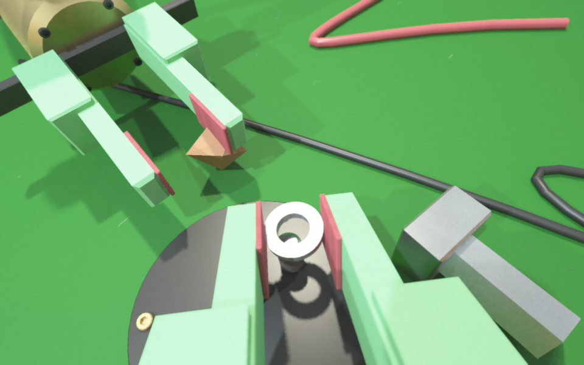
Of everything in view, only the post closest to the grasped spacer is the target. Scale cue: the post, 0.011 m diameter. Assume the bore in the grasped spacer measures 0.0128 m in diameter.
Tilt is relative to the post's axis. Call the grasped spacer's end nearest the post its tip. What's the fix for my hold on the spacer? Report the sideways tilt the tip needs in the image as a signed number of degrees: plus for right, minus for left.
-5°
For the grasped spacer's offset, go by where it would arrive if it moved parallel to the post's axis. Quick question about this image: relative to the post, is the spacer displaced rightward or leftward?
It's displaced rightward.
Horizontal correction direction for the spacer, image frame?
left
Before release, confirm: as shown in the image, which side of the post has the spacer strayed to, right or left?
Right
